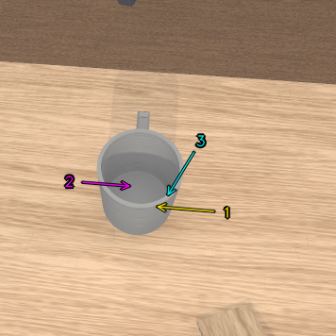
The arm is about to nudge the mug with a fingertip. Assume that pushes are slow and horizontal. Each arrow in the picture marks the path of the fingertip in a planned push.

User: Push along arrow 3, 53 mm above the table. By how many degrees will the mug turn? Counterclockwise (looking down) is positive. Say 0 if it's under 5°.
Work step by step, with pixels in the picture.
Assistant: The push goes from (194, 152) to (168, 194).
In the picture, it goes mostly down.
The center of mass is at (138, 181). Projected to the push's height, it's at (139, 176).
The push's line passes right of the center of mass.
Pushing down, right of the center of mass, turns it clockwise.
Answer: -42
